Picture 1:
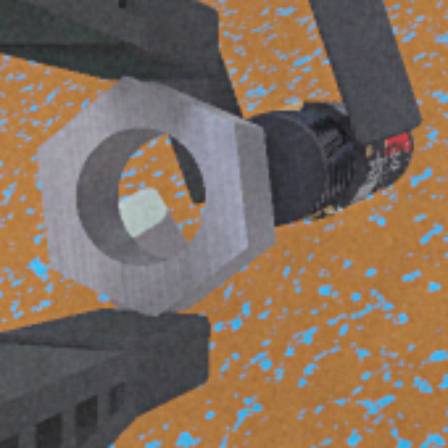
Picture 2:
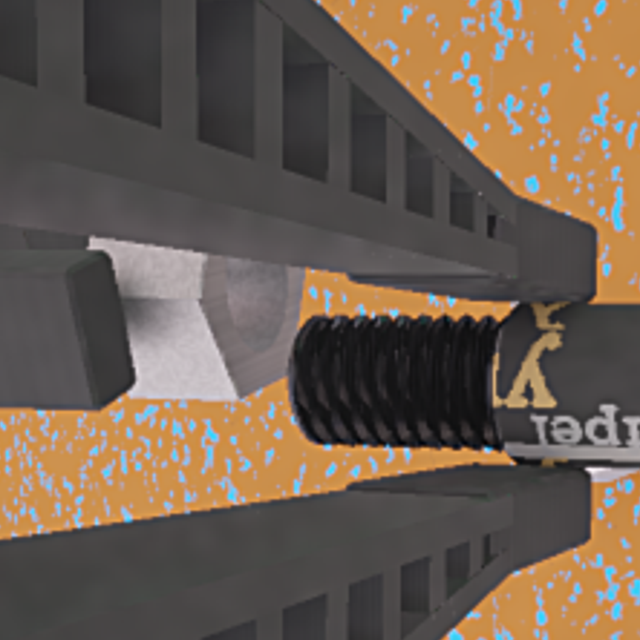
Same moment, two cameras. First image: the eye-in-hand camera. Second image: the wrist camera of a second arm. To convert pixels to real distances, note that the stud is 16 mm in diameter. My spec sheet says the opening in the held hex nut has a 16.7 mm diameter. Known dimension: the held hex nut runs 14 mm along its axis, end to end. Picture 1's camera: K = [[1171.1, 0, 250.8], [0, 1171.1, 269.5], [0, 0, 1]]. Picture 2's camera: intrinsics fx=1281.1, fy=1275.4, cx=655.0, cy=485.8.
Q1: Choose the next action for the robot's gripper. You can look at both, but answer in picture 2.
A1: Swing the held hex nut's rear end 5° farther from the camera, pivoting on its leading end. Move the held hex nut 11.6 mm down in the image. Then push it straight on.
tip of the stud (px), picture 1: (271, 170)
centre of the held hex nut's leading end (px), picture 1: (177, 197)
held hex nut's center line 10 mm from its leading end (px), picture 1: (150, 197)
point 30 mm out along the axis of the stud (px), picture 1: (210, 185)
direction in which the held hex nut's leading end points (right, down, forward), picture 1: [0.27, -0.06, 0.96]
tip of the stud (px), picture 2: (317, 380)
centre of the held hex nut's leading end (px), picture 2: (258, 280)
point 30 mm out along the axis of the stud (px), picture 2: (90, 375)
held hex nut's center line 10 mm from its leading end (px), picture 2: (178, 279)
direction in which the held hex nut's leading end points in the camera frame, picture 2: [0.99, 0.03, -0.13]
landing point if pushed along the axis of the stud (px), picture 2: (314, 280)
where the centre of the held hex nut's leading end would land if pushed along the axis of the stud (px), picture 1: (192, 193)
